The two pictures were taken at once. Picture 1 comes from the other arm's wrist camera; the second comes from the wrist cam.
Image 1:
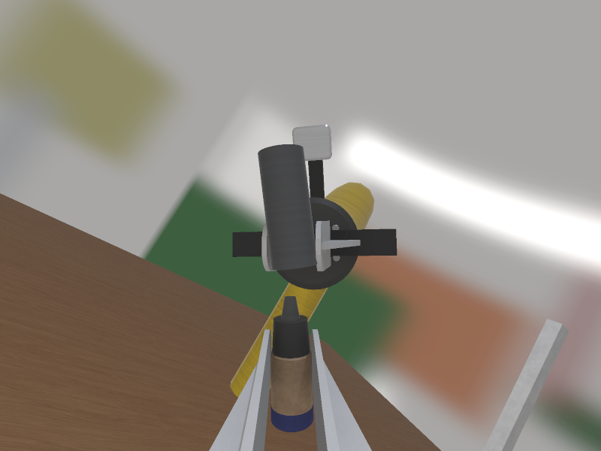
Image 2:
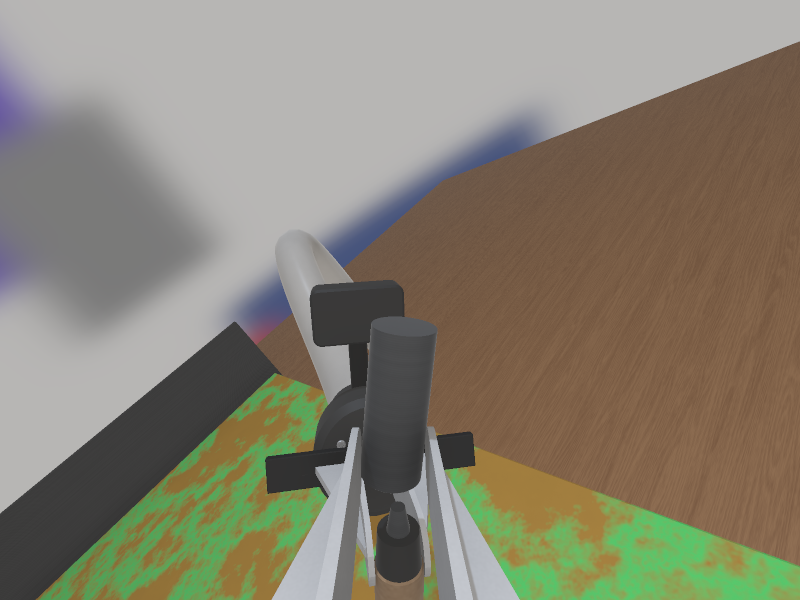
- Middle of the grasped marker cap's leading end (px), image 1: (294, 266)
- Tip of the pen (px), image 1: (290, 297)
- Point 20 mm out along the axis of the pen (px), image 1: (289, 249)
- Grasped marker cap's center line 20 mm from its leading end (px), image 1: (289, 219)
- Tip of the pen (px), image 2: (397, 506)
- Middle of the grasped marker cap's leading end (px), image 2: (390, 472)
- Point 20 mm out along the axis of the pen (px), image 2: (397, 453)
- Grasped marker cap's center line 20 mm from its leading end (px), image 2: (395, 415)
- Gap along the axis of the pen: 13 mm
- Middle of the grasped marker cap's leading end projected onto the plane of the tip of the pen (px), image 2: (391, 506)
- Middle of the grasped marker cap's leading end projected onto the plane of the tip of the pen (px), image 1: (295, 297)
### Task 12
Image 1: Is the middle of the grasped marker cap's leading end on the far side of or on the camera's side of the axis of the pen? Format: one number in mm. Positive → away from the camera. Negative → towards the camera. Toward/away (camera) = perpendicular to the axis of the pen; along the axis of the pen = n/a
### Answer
-1
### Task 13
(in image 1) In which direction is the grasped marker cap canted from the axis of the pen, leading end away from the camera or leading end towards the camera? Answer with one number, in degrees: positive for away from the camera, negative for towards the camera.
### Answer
1
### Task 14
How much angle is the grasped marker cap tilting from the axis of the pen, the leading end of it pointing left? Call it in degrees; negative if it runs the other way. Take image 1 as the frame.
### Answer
-6
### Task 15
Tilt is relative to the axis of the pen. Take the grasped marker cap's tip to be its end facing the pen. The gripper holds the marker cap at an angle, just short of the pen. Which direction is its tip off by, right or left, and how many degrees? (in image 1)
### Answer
Right, 6 degrees
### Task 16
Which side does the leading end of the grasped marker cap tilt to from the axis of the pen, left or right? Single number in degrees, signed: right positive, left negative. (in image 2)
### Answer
-6
